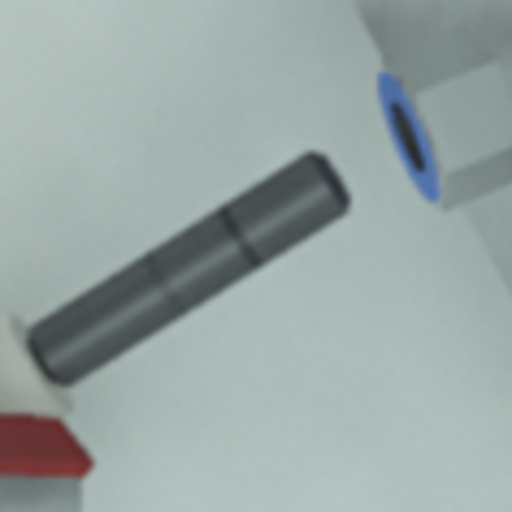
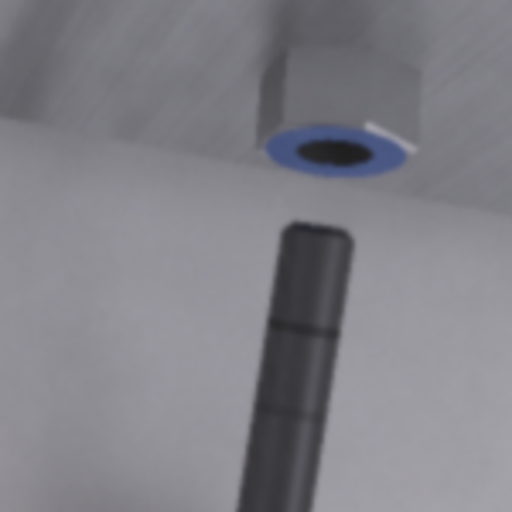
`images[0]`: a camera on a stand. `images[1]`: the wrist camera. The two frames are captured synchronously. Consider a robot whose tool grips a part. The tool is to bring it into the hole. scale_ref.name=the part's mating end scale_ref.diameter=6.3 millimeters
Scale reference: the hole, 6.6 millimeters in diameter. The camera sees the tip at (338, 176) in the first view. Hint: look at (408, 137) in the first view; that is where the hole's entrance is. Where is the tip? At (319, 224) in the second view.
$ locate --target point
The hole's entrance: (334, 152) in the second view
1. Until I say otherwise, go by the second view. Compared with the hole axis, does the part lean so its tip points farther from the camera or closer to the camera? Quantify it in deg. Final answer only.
closer, 18°

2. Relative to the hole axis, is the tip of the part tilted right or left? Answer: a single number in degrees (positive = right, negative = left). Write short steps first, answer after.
Tip at (319, 224)
20 mm back along its center line: (284, 442)
If it were straight, that would be at (305, 441)
The difference has a component of 20.7 px left
At about 12.19 px/mm, that's 20.7 / 12.19 = 1.7 mm
Its tail end leans asin(1.7 / 20) = 5° that way, so its tip points right
Answer: +5

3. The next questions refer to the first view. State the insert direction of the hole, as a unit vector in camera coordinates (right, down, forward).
[0.91, -0.40, 0.14]

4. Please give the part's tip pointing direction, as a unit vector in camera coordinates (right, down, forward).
[0.84, -0.51, -0.16]

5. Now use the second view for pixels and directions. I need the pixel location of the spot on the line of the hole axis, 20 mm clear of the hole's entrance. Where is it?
(320, 365)

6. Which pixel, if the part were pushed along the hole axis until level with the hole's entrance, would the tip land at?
(324, 159)

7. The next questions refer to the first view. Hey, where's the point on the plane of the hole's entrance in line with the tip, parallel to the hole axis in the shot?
(407, 147)
